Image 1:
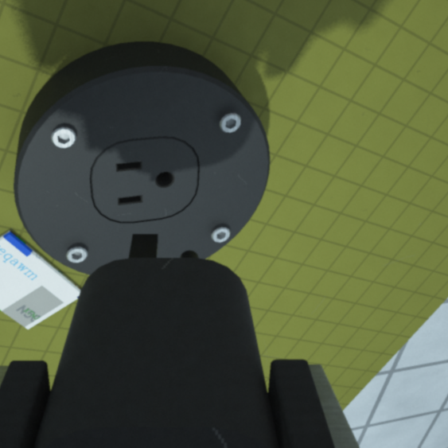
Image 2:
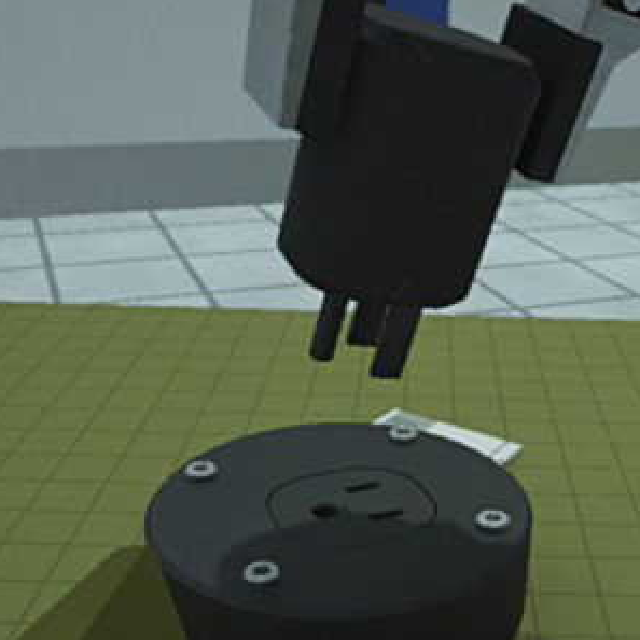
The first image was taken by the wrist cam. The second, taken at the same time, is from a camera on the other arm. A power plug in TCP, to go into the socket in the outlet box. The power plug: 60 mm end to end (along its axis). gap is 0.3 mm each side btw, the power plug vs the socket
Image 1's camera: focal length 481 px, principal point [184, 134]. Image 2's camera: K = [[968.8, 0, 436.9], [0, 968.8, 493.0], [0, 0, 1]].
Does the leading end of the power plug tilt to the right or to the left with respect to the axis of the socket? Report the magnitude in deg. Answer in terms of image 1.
right, 10°

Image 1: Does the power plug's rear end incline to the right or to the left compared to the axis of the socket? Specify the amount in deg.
left, 10°

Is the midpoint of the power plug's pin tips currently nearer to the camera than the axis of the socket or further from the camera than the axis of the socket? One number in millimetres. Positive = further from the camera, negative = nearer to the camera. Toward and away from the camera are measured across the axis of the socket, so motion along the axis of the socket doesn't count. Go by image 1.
1.0

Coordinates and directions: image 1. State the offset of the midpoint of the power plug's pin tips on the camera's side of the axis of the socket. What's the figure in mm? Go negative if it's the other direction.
-1.0

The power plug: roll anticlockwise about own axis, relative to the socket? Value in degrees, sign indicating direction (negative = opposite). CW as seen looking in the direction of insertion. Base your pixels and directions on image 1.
0

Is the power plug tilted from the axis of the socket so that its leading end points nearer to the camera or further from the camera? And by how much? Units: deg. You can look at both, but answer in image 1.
further, 13°

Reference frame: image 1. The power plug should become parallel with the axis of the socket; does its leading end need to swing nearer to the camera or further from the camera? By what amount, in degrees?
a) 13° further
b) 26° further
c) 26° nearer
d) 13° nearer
d
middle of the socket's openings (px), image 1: [146, 181]
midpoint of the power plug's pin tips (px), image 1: [166, 257]
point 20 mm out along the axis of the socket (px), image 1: [157, 223]
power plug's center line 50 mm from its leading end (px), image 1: [158, 443]
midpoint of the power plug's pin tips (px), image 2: [348, 359]
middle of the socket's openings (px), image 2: [351, 505]
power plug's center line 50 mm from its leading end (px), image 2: [424, 97]
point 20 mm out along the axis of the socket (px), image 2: [350, 417]
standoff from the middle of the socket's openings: 31.9 mm
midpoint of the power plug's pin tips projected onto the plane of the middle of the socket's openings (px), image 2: [350, 502]
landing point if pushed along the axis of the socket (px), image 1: [146, 184]

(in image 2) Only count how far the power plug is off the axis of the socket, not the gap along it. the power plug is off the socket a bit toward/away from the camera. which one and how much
away, 1.0 mm

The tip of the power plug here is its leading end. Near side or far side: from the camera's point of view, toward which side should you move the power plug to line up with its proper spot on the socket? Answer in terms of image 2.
Near side
